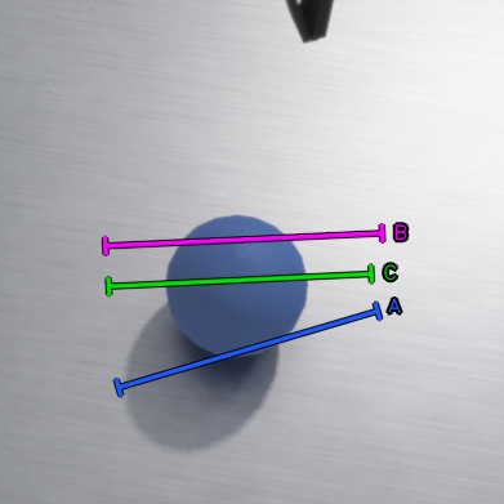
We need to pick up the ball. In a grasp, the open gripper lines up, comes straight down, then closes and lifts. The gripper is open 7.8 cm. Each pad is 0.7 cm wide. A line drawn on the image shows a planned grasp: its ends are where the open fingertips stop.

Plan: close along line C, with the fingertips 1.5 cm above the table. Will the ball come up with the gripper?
Yes
